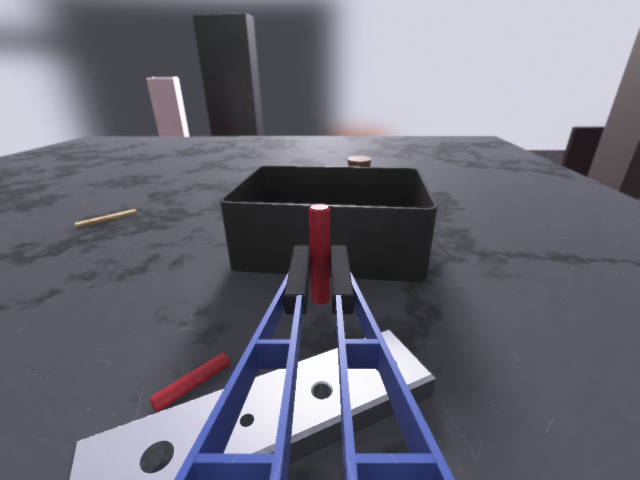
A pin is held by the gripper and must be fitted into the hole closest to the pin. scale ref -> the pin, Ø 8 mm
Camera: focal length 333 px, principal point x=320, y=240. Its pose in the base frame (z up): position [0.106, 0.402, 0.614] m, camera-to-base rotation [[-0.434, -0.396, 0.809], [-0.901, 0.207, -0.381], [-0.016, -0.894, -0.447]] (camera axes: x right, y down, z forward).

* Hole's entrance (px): x=321, y=389
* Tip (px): x=320, y=300
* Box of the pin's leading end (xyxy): [313, 295, 328, 304]
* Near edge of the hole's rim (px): x=322, y=398
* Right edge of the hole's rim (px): x=331, y=389
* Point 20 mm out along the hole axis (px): x=321, y=358
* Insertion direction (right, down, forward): [0.02, 0.89, 0.45]
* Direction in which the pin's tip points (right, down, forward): [0.01, 0.92, 0.40]
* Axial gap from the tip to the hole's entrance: 46.4 mm
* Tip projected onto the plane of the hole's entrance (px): x=322, y=378
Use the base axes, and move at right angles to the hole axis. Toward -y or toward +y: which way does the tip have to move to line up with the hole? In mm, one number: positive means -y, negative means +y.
-3.1
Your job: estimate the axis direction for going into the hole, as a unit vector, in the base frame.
[0.00, 0.00, -1.00]
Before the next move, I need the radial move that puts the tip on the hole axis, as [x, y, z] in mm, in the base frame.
[-5.9, 3.1, 0.0]
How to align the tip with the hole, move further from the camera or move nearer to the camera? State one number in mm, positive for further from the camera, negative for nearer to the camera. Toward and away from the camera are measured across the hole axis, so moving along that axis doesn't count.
-6.6
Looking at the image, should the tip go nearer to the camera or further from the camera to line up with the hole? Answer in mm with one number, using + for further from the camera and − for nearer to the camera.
-6.6
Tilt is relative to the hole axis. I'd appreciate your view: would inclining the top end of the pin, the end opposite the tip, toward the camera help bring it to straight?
Yes
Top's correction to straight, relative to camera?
3.2° toward the camera.
